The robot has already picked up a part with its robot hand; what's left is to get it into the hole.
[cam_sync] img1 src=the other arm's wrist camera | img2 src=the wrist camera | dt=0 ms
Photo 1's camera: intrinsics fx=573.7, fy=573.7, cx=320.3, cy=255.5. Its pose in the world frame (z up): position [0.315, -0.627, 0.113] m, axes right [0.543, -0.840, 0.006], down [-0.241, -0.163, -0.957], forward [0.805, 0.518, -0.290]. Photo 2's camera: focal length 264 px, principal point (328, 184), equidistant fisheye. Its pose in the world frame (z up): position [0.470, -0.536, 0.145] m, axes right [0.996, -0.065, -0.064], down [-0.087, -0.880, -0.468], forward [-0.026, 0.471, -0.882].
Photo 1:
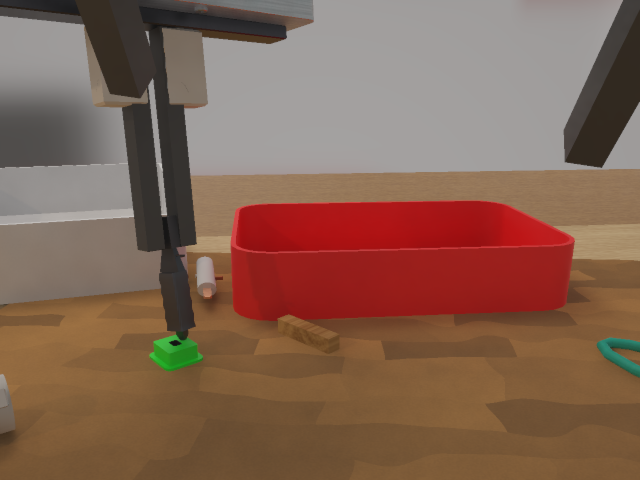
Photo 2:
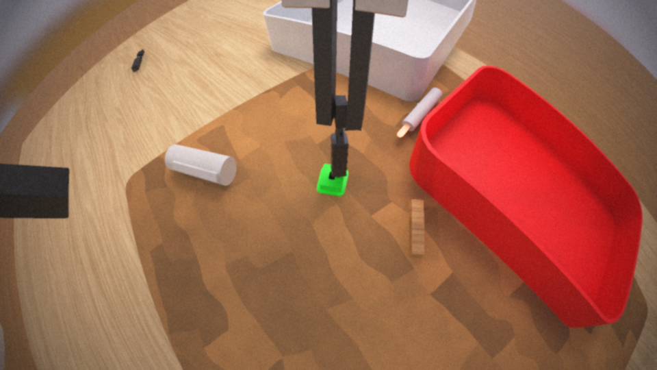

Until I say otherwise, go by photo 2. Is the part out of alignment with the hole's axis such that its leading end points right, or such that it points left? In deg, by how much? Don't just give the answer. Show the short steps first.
Leading end at (338, 176)
50 mm back along its center line: (340, 105)
If it were straight, that would be at (334, 119)
The difference has a component of 8.0 px right
At about 2.21 px/mm, that's 8.0 / 2.21 = 3.6 mm
Its top leans asin(3.6 / 50) = 4° that way, so its leading end points left
Answer: 4° left
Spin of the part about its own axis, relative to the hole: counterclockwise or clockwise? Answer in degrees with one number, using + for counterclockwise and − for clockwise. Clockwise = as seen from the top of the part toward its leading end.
17
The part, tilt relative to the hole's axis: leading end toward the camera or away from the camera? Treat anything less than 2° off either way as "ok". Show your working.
If it were straight, the part would be seen about 30° from end-on
It's seen about 42° from end-on
Its top leans 42 - 30 = 12° away from the camera, so its leading end points toward the camera
Answer: toward
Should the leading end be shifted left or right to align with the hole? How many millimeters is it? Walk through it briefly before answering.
Leading end at (338, 176), hole at (332, 175)
Gap along the axis ≈ 0.4 mm
Pushed straight in, it lands at (338, 176)
Its miss has a component of 6.0 px right
Scale that way ≈ 1.67 px/mm
Offset = 6.0 / 1.67 = 3.6 mm
Answer: 3.6 mm left
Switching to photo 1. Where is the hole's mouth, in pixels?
(175, 343)
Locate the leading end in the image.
(183, 339)
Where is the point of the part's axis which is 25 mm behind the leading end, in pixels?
(174, 282)
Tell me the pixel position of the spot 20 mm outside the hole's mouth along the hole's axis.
(171, 298)
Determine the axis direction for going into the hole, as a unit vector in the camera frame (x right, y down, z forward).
[-0.01, 0.96, 0.29]
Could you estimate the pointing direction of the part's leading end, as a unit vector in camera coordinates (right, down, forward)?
[0.12, 0.99, 0.12]
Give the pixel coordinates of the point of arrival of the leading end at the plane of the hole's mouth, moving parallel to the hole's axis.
(183, 340)
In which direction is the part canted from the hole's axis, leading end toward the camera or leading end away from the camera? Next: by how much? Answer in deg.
11° toward
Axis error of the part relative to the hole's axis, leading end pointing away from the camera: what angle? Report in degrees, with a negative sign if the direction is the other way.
-11
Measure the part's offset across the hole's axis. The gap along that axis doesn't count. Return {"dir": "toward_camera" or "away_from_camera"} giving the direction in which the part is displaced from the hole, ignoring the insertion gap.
{"dir": "away_from_camera"}
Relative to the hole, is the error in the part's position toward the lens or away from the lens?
Away from the lens
